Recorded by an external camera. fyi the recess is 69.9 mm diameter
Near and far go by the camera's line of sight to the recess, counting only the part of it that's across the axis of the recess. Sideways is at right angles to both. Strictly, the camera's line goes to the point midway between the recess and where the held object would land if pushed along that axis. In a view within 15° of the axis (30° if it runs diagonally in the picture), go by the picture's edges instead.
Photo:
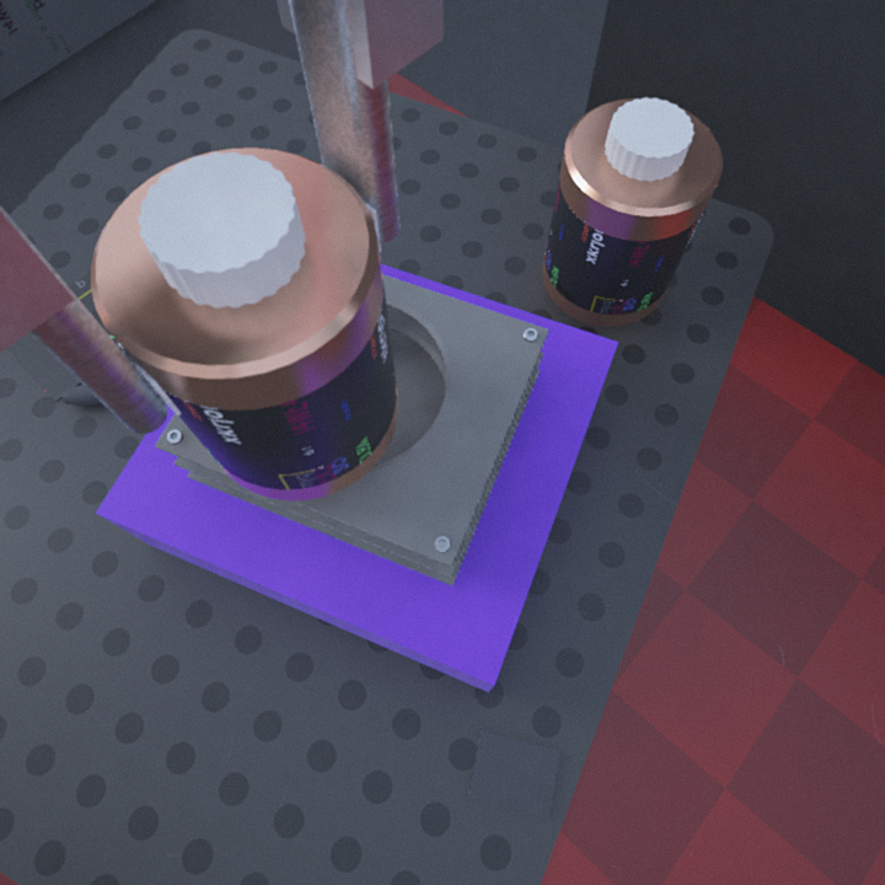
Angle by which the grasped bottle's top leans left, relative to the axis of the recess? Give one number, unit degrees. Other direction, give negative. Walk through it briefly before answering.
Bottom at [303, 412]
50 mm back along its center line: [269, 331]
If it were straight, that would be at [264, 332]
The difference has a component of 4.5 px right
At about 3.73 px/mm, that's 4.5 / 3.73 = 1.2 mm
Its top leans asin(1.2 / 50) = 1° that way, so its bottom points left
Final answer: -1
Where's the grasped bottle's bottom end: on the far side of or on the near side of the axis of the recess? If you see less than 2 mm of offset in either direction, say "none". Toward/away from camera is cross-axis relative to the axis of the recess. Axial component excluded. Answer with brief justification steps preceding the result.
Bottom at [303, 412], recess at [349, 378]
Gap along the axis ≈ 7.3 mm
Pushed straight in, it lands at [308, 421]
Its miss has a component of 24.9 px to the near side
Scale that way ≈ 2.48 px/mm
Offset = 24.9 / 2.48 = 10.0 mm
Final answer: Near side
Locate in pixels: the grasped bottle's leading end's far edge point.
[277, 341]
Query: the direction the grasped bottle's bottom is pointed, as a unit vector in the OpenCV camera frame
[0.00, 0.40, 0.92]
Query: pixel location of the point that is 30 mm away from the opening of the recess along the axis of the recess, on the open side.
[335, 333]
